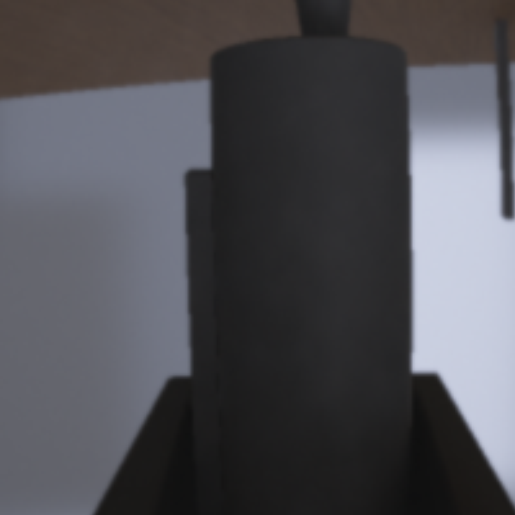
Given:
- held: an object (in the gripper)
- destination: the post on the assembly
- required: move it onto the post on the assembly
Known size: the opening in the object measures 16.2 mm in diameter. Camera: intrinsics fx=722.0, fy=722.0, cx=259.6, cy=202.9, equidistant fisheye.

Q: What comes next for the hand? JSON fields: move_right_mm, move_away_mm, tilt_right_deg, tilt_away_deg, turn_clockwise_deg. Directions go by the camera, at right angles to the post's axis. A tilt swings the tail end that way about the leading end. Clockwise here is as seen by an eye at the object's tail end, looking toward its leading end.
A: {"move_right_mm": 1.7, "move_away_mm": 0.0, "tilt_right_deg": 0, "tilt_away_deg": 0, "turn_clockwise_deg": 0}
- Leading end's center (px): (308, 55)
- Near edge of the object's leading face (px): (306, 34)
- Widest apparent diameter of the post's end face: 46 px
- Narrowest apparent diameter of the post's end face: 9 px
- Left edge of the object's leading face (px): (210, 59)
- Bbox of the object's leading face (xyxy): [209, 34, 406, 71]
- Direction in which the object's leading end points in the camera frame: [-0.02, -1.00, -0.02]
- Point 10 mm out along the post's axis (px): (328, 143)
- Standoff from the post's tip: 1 mm
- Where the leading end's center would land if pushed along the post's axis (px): (307, 40)
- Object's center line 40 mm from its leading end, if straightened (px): (315, 462)
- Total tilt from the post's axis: 0 degrees
